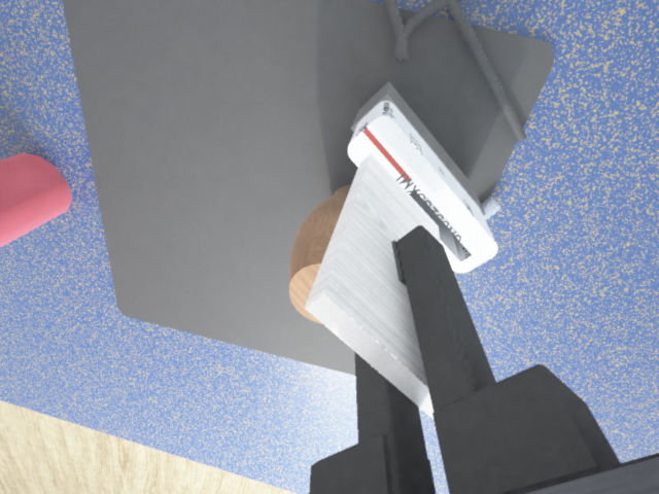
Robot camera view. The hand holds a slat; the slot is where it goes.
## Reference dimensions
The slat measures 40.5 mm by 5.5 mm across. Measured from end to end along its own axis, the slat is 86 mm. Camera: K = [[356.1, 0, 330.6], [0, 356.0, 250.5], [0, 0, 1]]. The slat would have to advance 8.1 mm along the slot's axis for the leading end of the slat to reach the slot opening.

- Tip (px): x=400, y=195
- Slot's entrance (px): x=438, y=227
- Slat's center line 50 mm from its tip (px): x=395, y=264
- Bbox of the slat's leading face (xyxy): [360, 152, 438, 233]
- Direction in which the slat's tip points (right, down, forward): [0.19, -0.52, 0.83]
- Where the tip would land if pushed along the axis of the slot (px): x=400, y=187
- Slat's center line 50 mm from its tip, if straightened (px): x=402, y=263
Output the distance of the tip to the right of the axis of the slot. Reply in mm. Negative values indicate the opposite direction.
-13
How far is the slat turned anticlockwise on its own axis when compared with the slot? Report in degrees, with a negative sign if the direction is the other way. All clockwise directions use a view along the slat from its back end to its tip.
1
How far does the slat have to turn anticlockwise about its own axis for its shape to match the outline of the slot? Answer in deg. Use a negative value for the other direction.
-1
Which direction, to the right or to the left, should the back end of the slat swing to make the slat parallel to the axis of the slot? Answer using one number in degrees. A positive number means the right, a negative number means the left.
2
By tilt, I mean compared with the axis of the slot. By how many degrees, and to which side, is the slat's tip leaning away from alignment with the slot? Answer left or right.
2 degrees, right
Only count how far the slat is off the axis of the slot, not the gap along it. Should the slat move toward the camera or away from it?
away
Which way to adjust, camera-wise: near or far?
Far.
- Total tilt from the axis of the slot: 2°
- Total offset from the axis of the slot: 25 mm
